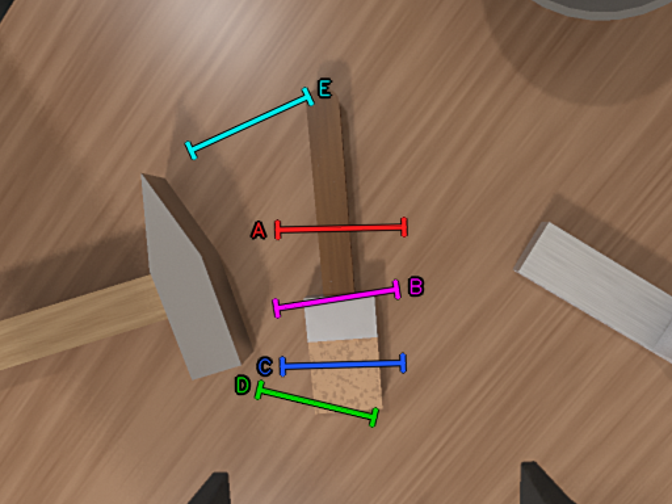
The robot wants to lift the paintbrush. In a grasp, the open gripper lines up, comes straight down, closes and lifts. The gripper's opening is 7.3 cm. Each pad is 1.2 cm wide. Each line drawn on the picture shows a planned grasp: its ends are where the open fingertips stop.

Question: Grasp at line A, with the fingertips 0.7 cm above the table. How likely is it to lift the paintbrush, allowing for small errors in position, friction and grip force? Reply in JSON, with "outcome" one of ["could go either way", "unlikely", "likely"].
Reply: {"outcome": "likely"}
